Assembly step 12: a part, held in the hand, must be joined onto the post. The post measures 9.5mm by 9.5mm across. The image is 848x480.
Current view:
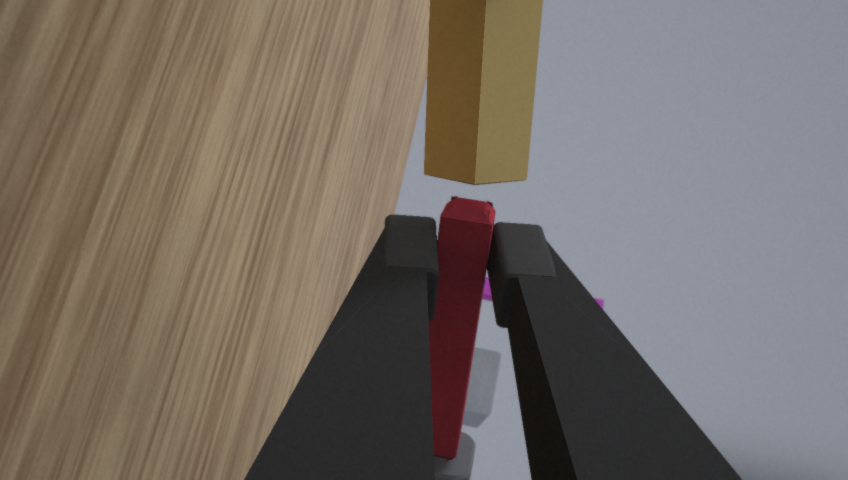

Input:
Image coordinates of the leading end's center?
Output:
(475, 170)

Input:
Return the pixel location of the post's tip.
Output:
(470, 203)

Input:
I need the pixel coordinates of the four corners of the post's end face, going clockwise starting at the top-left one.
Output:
(452, 194), (492, 201), (489, 212), (446, 205)

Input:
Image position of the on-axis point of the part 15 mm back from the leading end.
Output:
(480, 86)

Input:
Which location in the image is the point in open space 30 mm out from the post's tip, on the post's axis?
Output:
(494, 32)

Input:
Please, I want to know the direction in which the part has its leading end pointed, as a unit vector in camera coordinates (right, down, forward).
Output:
[-0.04, 0.93, 0.35]

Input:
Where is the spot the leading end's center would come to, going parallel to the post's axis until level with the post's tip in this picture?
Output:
(471, 201)

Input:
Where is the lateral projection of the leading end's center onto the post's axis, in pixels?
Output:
(474, 172)

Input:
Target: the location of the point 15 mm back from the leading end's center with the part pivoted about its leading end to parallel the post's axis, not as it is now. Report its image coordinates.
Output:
(487, 87)

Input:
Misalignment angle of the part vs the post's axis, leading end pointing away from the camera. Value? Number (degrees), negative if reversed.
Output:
0.6

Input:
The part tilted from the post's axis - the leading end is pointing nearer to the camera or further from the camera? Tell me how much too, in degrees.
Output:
0.6° further

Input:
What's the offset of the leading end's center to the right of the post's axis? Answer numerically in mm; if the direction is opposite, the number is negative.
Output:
0

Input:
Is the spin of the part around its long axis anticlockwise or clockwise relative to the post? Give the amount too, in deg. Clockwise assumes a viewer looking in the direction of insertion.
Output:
4.7° anticlockwise

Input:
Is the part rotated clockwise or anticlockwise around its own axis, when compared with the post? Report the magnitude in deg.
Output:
4.7° anticlockwise

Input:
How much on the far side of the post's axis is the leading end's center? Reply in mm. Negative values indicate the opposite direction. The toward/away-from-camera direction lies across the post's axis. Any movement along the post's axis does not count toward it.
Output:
1

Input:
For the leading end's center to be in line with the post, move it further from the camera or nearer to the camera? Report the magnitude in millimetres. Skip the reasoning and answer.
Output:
1 mm nearer

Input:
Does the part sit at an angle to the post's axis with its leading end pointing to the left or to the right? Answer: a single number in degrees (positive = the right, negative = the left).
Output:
4.5

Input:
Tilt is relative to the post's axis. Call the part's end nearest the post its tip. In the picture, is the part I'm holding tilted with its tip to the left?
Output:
No

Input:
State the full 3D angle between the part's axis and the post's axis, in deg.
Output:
4.5
